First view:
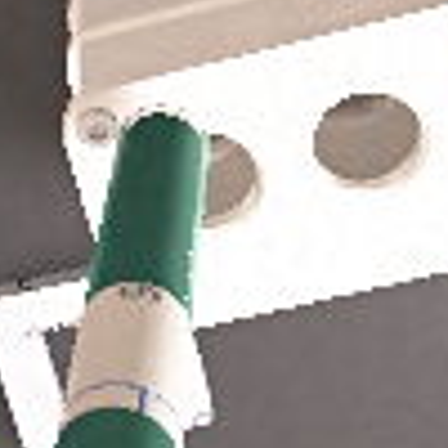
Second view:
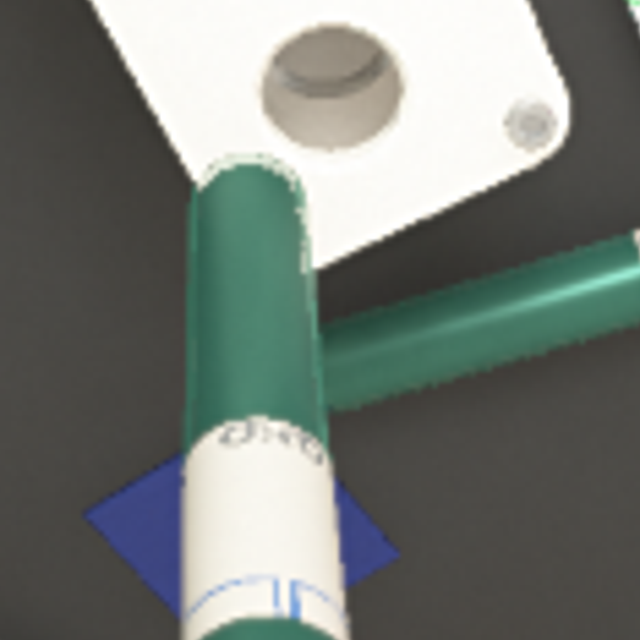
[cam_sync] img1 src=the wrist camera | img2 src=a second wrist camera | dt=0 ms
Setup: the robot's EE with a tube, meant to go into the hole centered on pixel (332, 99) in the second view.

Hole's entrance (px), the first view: (203, 184)
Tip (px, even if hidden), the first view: (163, 143)
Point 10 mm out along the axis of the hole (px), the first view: (207, 214)
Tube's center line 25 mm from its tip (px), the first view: (151, 223)
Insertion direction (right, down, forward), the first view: [0.00, -0.50, 0.87]
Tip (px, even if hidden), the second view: (248, 200)
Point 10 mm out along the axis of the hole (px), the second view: (335, 129)
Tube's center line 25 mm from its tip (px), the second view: (251, 316)
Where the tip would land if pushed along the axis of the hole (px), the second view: (249, 170)
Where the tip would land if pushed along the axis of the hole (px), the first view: (161, 116)
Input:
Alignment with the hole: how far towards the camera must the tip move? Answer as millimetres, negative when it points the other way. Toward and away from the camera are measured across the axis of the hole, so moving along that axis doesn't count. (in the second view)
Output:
8.9
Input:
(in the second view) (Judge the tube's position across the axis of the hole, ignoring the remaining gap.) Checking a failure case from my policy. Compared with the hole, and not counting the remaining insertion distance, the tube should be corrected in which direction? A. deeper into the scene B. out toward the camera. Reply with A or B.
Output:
B
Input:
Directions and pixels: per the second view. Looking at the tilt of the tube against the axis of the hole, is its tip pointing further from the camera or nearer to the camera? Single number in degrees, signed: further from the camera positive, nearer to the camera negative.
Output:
-6
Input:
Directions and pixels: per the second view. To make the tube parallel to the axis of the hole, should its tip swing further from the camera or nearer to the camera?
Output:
Further
